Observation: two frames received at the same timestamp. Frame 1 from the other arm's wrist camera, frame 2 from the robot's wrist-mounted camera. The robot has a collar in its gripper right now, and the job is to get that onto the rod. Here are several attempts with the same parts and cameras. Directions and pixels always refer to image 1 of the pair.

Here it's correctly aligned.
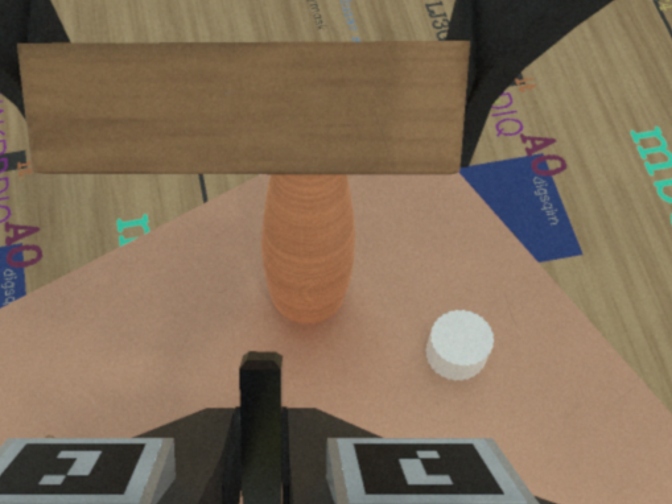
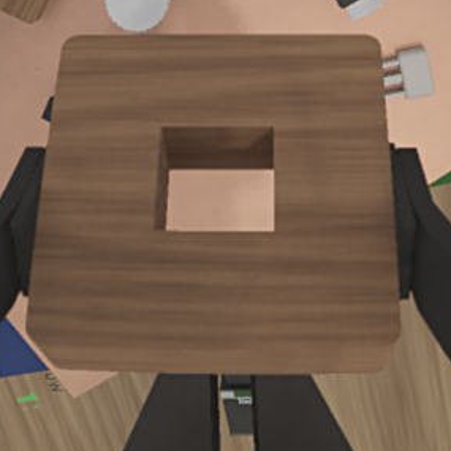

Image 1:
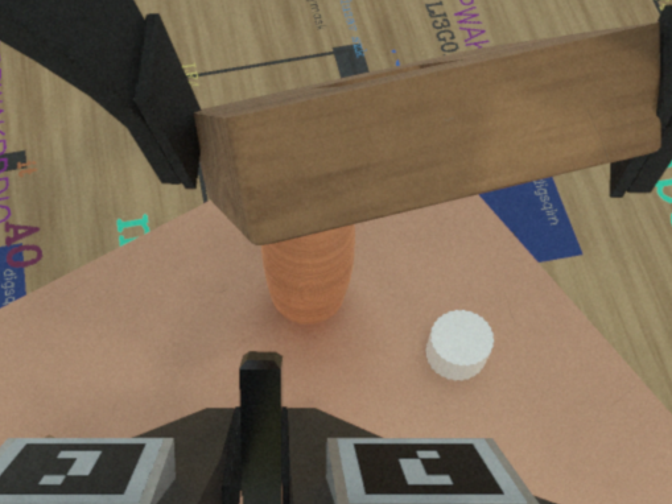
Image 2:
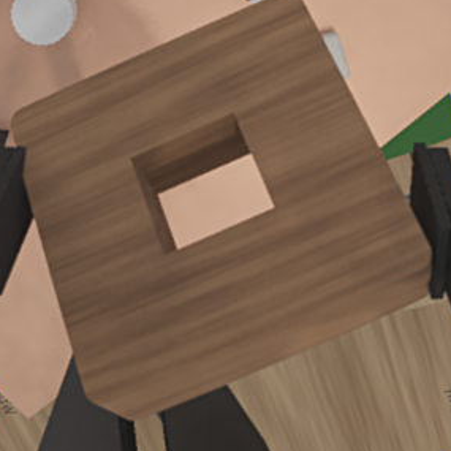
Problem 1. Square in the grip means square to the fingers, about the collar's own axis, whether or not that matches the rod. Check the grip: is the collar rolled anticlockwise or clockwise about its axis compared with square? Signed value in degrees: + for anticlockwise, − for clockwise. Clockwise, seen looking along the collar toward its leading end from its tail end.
21
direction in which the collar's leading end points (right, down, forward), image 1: [0.20, 0.90, 0.39]
